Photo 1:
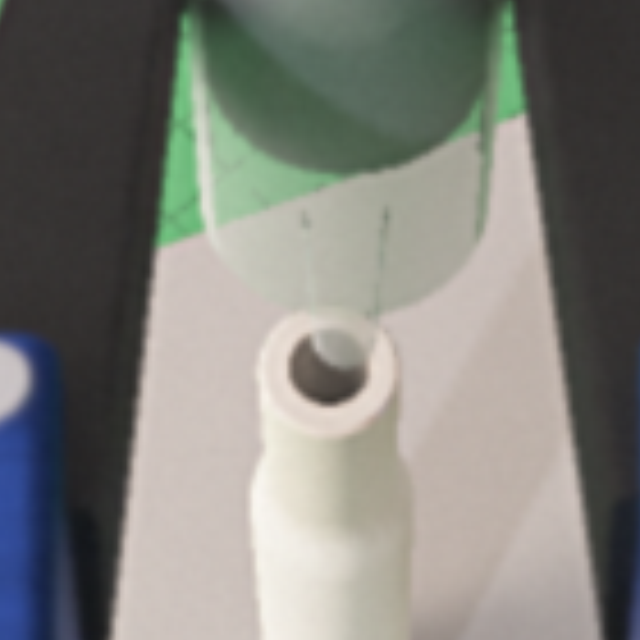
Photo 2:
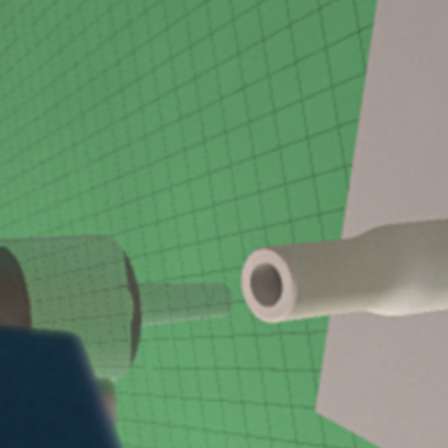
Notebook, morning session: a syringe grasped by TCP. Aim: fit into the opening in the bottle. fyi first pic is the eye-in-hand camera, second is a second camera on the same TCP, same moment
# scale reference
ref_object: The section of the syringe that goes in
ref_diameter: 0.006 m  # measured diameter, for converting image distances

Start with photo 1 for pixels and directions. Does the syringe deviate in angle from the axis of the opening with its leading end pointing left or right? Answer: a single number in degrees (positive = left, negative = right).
1
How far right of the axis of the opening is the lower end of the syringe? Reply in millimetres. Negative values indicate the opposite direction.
1.3
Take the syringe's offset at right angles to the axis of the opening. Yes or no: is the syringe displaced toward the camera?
Yes
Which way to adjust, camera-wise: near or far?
Far.
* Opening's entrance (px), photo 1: (329, 366)
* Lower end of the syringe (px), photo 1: (345, 339)
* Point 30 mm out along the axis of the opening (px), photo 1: (324, 160)
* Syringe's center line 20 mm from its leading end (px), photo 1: (345, 183)
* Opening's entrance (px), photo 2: (265, 284)
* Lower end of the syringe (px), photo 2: (222, 299)
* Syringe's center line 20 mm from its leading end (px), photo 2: (96, 308)
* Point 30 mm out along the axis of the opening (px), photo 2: (91, 305)
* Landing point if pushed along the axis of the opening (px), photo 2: (283, 291)
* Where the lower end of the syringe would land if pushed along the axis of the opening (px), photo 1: (345, 405)
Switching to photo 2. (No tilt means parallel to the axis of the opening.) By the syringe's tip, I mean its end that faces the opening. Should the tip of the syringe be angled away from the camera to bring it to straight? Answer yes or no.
yes
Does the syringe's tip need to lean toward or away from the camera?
It needs to lean away from the camera.
